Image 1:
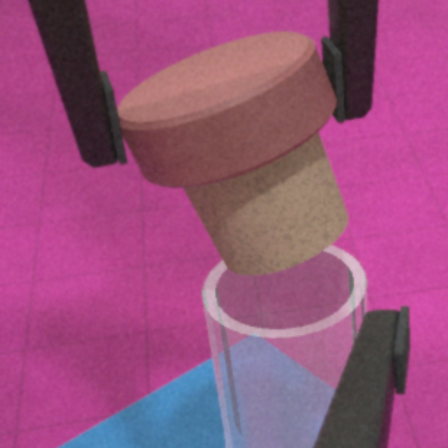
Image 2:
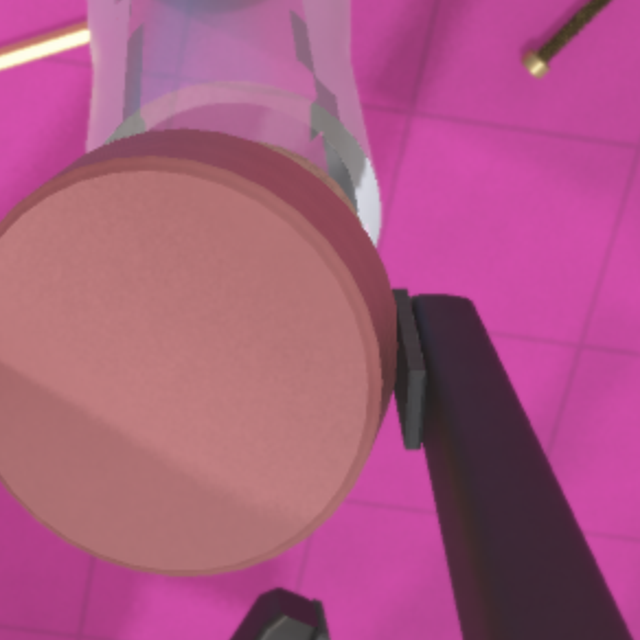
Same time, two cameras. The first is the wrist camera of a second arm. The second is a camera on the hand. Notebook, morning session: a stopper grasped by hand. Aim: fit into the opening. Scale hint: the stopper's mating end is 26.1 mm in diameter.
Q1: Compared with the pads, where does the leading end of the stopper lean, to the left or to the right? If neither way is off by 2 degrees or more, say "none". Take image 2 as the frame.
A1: right
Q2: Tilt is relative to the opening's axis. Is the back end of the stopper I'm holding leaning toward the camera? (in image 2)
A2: Yes.
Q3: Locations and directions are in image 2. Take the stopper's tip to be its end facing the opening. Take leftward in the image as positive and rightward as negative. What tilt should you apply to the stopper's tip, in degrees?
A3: 13.4°
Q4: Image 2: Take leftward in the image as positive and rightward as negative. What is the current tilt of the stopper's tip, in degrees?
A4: -13.4°
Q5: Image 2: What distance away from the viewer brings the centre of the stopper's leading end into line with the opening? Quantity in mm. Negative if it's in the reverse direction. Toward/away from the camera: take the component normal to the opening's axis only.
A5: 1
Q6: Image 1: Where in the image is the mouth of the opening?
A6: [285, 285]
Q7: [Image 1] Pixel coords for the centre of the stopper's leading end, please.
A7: [286, 237]
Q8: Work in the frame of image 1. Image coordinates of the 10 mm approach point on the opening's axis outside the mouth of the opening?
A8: [281, 243]
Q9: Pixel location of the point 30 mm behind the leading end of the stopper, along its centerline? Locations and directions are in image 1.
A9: [222, 95]
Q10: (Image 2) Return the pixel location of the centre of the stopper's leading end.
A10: [246, 261]
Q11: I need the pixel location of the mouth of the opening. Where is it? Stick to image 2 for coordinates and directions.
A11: [230, 219]
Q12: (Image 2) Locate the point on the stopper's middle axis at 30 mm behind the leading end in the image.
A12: [170, 359]
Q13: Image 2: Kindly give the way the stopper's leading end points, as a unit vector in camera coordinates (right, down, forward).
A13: [0.25, -0.24, 0.94]
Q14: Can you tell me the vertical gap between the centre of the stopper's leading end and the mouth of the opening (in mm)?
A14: 11 mm
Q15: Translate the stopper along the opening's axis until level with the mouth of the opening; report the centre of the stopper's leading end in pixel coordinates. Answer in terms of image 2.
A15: [243, 213]
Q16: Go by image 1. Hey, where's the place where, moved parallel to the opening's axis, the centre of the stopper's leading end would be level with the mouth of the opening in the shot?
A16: [290, 281]
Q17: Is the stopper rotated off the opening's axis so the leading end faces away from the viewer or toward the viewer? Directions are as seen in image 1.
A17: toward
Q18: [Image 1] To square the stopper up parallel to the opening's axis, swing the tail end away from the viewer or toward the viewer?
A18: toward
